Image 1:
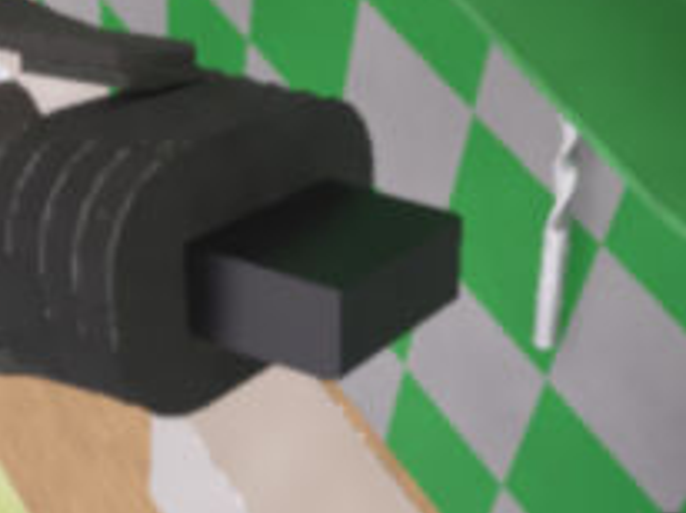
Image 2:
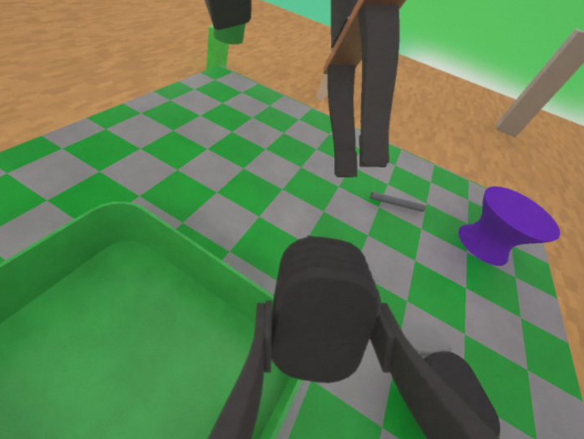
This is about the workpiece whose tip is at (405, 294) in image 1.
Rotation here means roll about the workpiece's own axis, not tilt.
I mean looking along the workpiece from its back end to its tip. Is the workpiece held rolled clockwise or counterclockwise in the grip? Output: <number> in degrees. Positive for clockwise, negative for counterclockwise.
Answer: 8
